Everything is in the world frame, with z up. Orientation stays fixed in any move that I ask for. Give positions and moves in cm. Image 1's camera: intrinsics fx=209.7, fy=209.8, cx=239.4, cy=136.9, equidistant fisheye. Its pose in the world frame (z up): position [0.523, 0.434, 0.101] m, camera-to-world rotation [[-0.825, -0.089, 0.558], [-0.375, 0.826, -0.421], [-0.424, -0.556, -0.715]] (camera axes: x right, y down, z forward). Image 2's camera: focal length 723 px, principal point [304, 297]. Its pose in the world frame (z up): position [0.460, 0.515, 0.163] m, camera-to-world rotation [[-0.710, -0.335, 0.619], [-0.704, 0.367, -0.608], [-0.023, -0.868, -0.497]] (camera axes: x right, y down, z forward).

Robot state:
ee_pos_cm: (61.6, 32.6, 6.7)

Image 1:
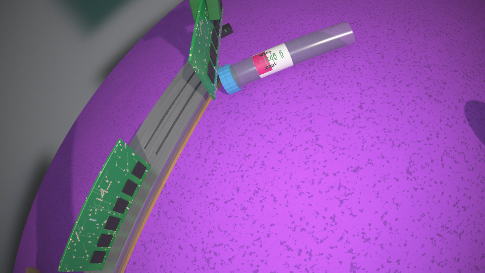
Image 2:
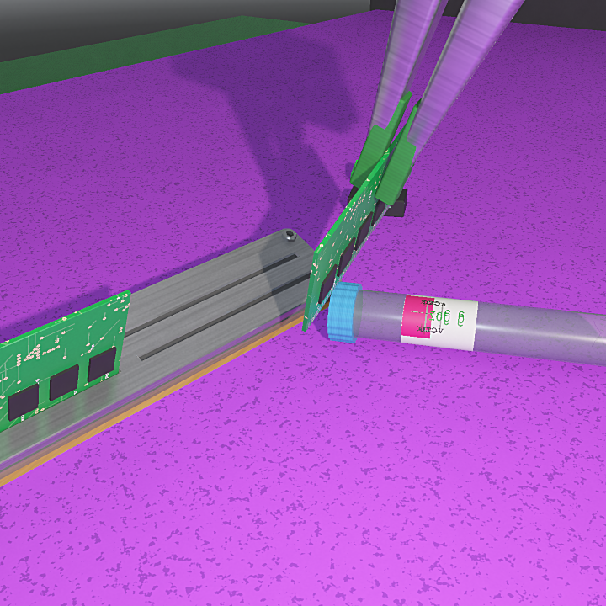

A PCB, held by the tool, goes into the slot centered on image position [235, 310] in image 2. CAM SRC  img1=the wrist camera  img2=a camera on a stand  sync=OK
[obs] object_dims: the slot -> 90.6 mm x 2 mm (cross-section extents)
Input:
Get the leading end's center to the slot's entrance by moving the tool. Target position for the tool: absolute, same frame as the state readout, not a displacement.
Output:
(64.6, 36.7, 4.4)
